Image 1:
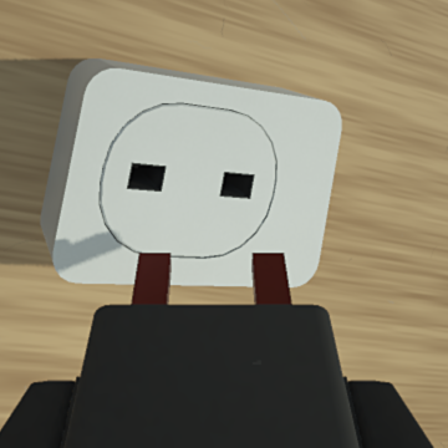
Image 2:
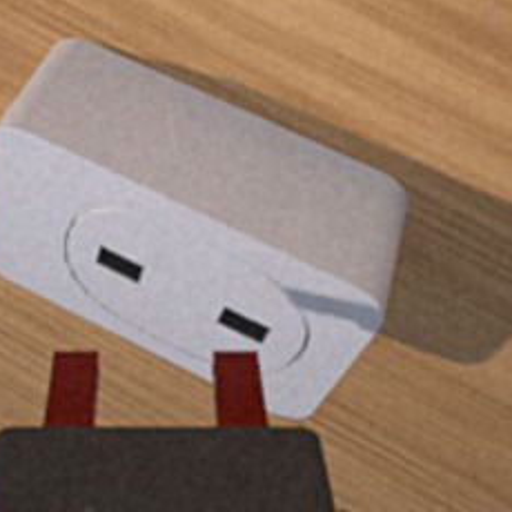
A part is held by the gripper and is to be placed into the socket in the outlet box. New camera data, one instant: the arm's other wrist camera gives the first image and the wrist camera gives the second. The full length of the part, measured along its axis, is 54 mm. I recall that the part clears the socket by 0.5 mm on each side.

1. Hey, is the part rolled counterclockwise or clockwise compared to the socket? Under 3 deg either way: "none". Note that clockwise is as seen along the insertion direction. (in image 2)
Counterclockwise

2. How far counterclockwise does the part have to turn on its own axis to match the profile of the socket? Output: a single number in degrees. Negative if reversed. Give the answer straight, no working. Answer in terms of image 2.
-15

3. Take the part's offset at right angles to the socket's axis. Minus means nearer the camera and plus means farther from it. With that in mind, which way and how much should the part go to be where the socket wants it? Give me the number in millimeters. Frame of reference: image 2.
+10 mm

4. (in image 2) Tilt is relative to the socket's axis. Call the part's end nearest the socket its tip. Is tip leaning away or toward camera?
away

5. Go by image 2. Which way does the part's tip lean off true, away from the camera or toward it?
Away

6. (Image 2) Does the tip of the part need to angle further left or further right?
Further right

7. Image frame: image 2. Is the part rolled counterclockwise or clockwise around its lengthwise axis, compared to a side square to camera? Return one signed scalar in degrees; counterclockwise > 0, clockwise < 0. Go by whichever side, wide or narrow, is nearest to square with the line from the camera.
0
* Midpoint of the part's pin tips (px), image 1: [211, 258]
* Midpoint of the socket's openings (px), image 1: [193, 181]
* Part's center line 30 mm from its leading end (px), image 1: [211, 406]
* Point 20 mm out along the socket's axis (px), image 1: [229, 211]
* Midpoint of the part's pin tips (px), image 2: [155, 359]
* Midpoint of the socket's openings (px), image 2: [180, 294]
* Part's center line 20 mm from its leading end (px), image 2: [155, 487]
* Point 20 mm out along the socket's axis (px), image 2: [131, 410]
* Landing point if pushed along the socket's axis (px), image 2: [196, 263]
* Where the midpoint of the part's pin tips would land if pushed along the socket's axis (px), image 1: [183, 228]

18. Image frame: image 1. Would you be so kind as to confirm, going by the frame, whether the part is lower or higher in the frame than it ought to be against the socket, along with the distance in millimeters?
Lower, 10 mm

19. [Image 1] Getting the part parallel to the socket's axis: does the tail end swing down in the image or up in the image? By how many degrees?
Up, 19 deg

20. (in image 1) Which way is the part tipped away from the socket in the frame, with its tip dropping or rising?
rising
